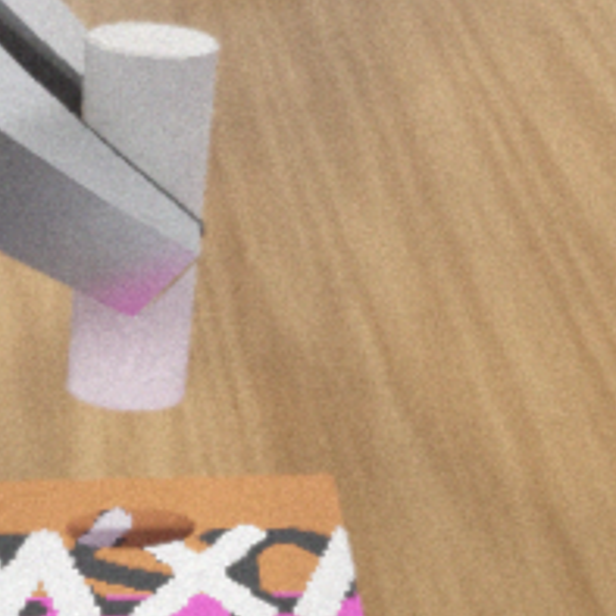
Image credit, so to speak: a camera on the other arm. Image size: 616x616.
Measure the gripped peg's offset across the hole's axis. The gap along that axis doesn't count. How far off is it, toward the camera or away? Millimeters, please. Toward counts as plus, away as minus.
-9.9 mm
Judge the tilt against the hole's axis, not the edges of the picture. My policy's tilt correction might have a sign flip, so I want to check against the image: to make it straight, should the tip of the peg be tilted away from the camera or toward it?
The tip should be tilted toward the camera.
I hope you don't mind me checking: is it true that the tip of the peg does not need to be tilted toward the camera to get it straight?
No
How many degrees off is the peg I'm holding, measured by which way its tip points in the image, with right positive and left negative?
-5°
